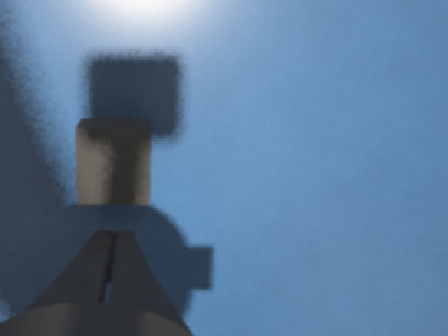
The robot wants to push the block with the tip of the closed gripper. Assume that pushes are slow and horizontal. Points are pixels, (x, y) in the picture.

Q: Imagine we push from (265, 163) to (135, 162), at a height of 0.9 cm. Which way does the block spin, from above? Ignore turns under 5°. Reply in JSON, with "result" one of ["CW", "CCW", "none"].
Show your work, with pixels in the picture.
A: In the picture, it goes mostly left.
The center of mass is at (114, 160).
The push's line passes through the center of mass.
Pushing left, through the center of mass, slides it with almost no turn.
Answer: {"result": "none"}
